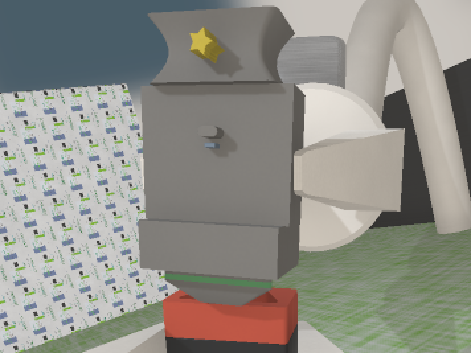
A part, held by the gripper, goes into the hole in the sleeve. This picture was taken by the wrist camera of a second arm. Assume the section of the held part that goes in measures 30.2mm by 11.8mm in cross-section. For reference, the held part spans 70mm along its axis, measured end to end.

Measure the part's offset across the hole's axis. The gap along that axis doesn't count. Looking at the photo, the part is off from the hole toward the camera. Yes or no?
Yes
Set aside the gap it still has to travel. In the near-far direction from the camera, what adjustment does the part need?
Move it farther from the camera.
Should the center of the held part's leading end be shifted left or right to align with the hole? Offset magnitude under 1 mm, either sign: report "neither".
right
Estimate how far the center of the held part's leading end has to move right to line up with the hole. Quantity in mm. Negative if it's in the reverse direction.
3
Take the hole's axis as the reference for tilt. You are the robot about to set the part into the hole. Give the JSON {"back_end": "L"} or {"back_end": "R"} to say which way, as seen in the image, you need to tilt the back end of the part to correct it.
{"back_end": "L"}
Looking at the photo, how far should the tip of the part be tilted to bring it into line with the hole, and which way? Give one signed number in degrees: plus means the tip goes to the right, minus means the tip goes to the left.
3°
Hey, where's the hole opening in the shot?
[232, 294]
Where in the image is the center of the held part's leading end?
[224, 302]
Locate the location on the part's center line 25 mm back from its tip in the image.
[224, 211]
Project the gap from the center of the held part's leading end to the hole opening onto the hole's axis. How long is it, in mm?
2 mm
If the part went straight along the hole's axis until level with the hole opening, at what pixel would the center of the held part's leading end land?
[224, 307]
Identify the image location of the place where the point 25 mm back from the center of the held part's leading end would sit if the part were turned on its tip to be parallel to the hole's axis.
[219, 212]
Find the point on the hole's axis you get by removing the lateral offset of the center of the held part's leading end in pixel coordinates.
[232, 289]
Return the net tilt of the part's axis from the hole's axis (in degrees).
3°
